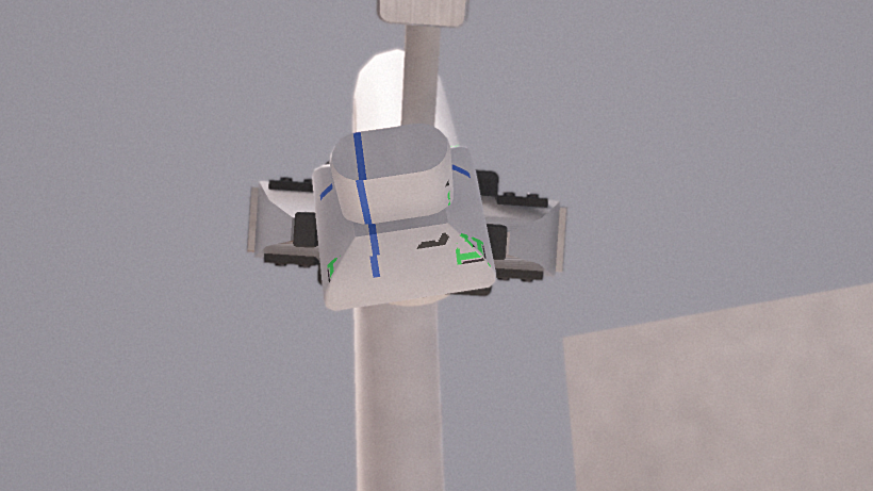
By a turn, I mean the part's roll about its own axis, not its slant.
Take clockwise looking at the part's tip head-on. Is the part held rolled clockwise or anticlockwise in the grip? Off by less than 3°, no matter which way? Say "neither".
Anticlockwise
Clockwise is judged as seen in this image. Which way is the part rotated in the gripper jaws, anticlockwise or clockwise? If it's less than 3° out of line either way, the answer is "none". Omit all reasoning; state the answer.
Anticlockwise
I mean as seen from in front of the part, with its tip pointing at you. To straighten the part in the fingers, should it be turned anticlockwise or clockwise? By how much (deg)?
Clockwise, 11°
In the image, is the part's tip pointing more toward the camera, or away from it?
Toward
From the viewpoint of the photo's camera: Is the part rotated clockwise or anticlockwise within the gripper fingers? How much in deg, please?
Anticlockwise, 11°
